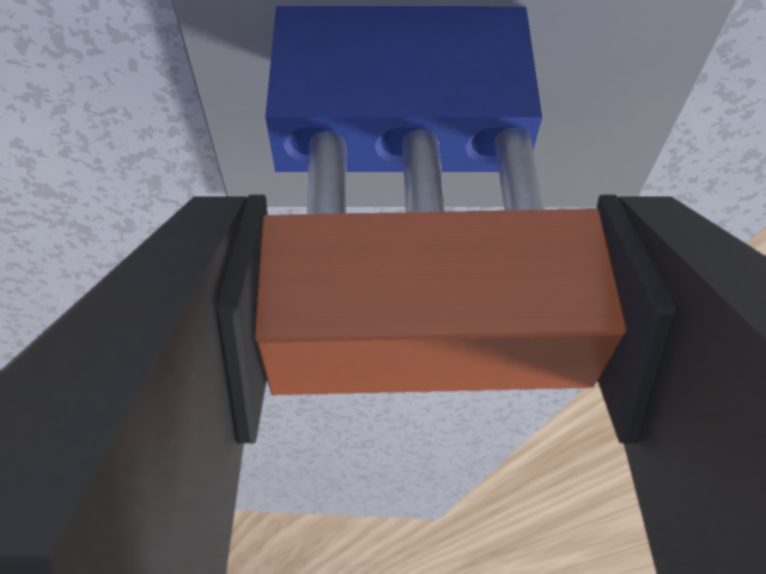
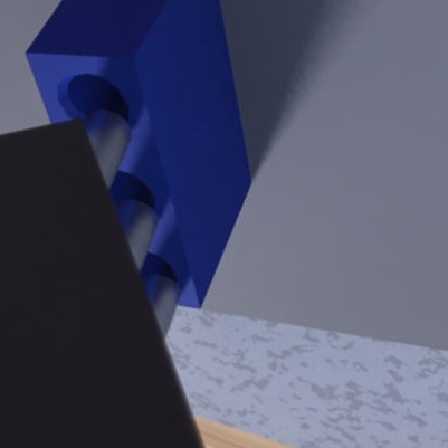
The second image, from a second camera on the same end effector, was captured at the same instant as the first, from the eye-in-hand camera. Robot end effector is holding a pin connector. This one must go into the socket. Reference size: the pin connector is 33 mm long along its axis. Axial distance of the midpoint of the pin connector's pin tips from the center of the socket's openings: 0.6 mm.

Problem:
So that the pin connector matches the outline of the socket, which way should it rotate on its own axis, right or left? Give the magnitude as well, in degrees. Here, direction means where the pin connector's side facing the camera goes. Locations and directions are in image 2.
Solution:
0°
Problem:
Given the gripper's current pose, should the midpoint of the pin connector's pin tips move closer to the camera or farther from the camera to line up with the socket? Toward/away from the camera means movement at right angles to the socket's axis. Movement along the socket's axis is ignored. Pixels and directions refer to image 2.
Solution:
closer
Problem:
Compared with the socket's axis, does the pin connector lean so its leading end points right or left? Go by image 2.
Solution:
left
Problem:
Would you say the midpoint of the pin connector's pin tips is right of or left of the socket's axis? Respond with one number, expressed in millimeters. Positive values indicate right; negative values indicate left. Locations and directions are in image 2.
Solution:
2
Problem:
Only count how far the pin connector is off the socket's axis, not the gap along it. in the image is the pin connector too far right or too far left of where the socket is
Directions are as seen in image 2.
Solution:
too far right
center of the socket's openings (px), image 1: [402, 146]
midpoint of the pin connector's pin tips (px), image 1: [420, 142]
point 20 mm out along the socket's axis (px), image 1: [405, 275]
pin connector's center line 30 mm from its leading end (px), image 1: [435, 345]
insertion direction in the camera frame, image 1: [0.00, -0.87, 0.49]
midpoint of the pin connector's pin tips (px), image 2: [137, 215]
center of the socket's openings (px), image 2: [121, 194]
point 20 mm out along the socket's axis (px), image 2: [40, 352]
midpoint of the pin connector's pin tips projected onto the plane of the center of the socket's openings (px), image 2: [139, 211]
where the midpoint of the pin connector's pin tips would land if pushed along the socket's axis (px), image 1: [420, 138]
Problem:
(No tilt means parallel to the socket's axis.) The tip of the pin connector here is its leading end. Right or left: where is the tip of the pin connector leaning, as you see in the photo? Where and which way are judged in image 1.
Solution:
left
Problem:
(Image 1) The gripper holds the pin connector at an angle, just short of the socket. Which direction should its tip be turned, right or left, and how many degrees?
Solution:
Right, 2 degrees
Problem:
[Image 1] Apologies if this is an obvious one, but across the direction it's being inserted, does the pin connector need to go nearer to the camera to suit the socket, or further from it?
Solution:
further
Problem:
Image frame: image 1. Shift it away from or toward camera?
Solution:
Away
